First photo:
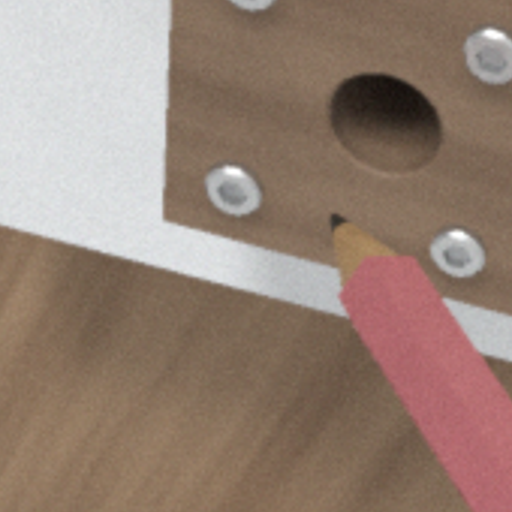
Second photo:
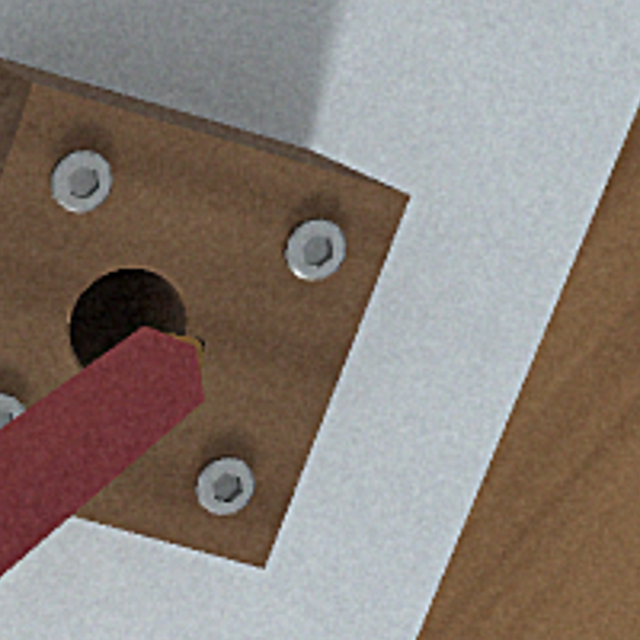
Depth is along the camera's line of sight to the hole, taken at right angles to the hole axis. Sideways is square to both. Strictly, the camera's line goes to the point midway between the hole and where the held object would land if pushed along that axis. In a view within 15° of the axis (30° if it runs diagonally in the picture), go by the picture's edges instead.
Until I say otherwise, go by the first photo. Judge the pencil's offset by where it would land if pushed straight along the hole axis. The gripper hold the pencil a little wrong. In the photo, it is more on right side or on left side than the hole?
Left side
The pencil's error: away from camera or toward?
Away from the camera.
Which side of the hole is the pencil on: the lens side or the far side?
the far side
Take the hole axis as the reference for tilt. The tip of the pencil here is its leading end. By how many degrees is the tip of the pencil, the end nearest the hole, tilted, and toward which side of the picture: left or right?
27° to the left
